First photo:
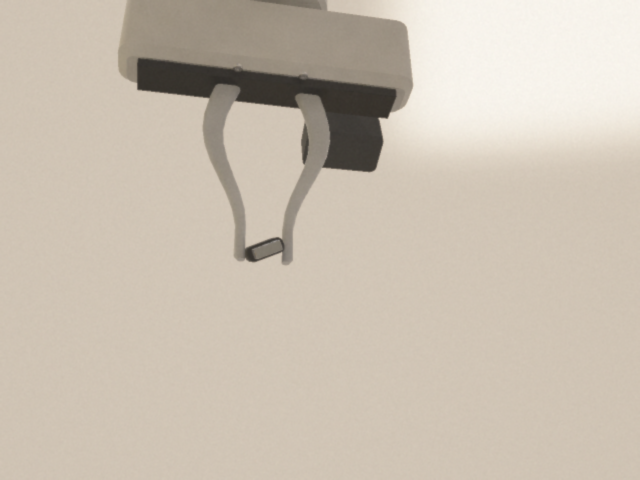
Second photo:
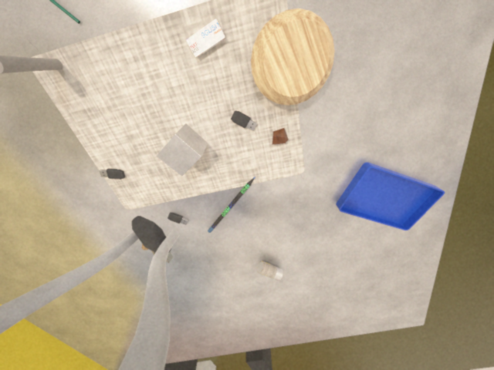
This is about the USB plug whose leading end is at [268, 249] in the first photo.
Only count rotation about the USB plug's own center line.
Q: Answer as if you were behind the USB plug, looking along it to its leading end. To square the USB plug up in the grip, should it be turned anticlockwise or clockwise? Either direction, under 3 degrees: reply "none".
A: Anticlockwise
